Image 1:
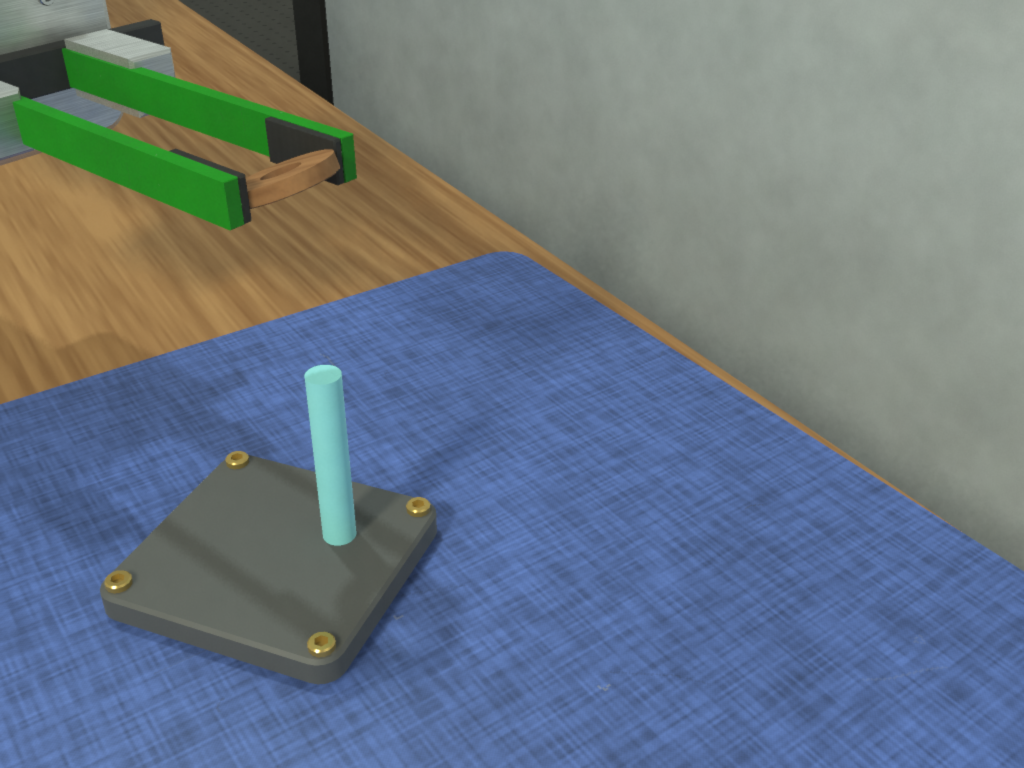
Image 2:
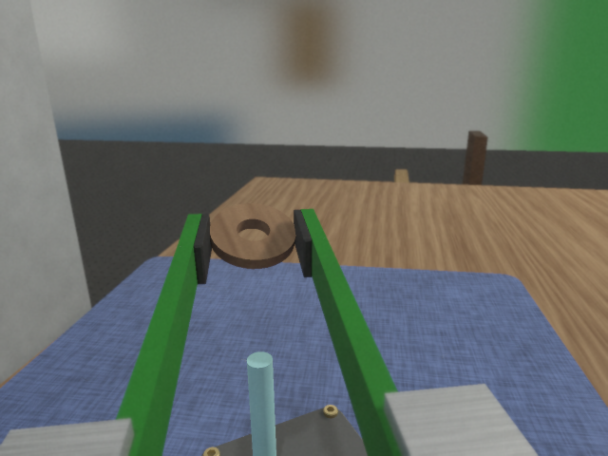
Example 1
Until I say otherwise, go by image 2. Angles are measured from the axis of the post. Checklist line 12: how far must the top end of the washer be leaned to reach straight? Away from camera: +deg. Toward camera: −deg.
21°
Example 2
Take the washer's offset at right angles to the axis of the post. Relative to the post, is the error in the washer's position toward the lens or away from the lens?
Toward the lens
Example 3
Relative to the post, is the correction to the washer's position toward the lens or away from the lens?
Away from the lens
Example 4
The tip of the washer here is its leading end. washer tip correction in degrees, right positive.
5
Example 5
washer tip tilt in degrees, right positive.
-5
